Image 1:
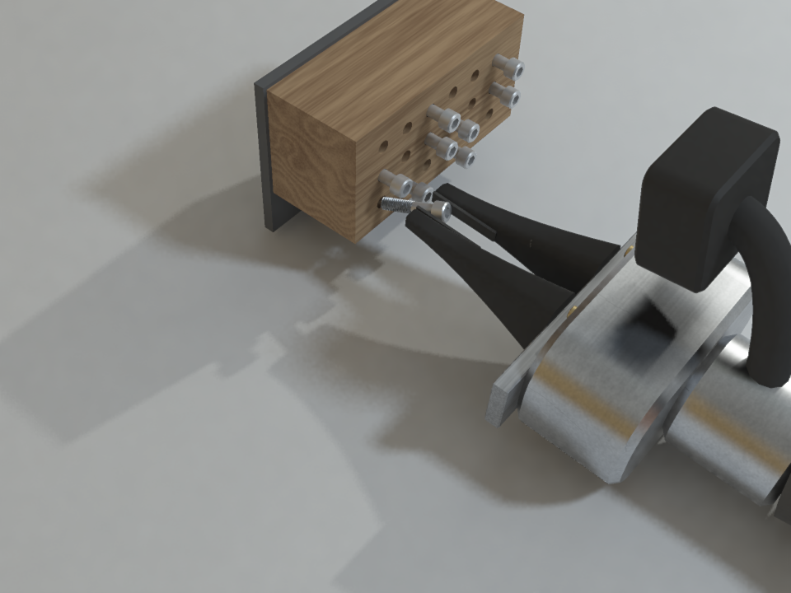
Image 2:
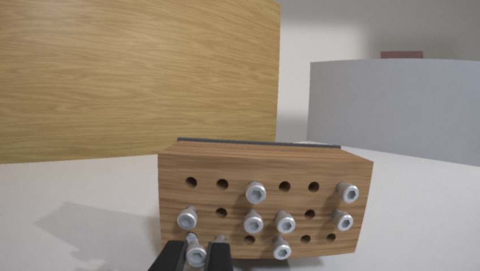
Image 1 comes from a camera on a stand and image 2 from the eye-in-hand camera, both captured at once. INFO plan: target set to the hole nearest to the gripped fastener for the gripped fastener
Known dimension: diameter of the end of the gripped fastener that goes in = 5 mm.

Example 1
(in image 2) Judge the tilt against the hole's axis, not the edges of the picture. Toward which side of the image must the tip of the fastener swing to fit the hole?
Right
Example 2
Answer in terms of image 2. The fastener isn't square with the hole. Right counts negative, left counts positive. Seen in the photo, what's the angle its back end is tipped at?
-9.1°
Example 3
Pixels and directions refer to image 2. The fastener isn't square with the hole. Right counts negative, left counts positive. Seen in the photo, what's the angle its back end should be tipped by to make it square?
9.1°
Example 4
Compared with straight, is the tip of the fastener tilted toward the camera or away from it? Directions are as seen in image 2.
The tip is tilted 17.7° away from the camera.
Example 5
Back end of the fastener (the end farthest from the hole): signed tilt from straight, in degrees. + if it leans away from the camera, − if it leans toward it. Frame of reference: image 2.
-17.7°
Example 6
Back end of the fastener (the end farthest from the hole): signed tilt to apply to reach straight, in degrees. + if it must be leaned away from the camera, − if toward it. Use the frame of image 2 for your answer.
17.7°
